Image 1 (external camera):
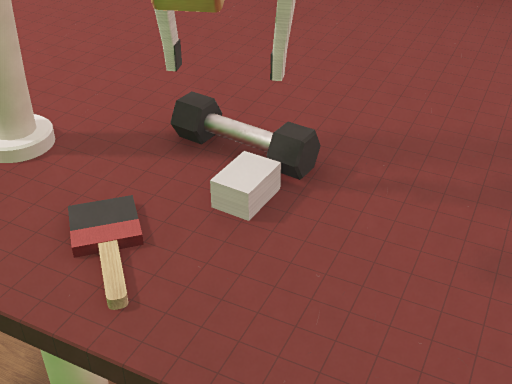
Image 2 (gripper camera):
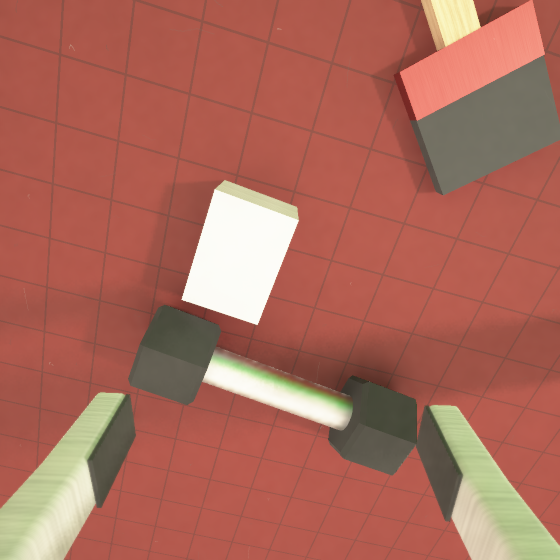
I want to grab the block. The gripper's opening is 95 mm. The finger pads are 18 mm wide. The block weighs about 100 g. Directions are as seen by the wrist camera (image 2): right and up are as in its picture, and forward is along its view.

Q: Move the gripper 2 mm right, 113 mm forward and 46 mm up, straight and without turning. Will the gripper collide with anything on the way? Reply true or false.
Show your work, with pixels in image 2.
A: Path of the gripper's tip: (276, 420) to (281, 280)
Height above the table: 138 mm to 15 mm
After 103 mm, a finger hits the block at (197, 303).
Answer: true
